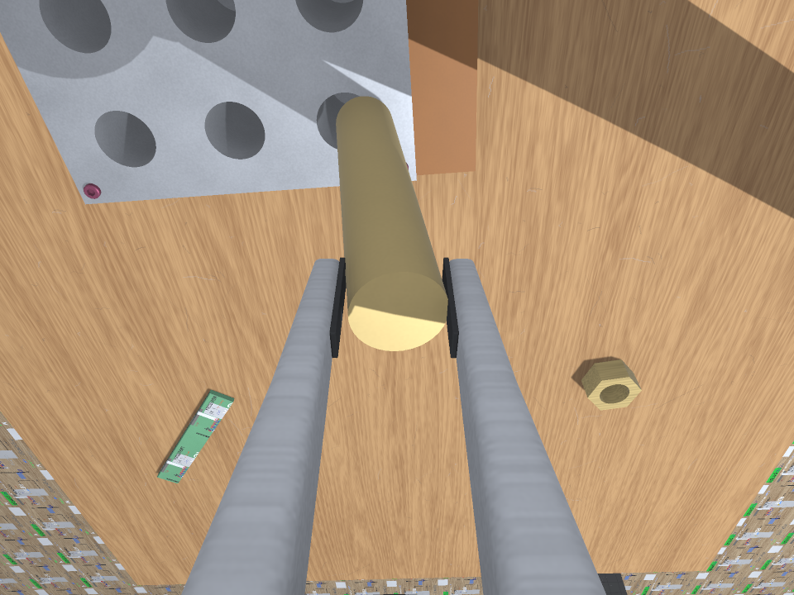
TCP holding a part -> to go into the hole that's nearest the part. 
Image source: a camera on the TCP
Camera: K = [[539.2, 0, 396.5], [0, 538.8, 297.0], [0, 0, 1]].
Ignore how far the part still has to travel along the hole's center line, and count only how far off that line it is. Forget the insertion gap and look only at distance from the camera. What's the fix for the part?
Move it away from the camera.
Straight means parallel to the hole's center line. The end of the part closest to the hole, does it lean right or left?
It leans left.
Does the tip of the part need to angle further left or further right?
Further right
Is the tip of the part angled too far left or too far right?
Too far left
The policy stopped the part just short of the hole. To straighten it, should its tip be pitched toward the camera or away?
Its tip should be pitched toward the camera.
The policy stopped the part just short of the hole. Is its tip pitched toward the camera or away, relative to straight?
Its tip is pitched away from the camera.
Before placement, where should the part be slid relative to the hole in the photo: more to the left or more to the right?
It should be slid more to the left.
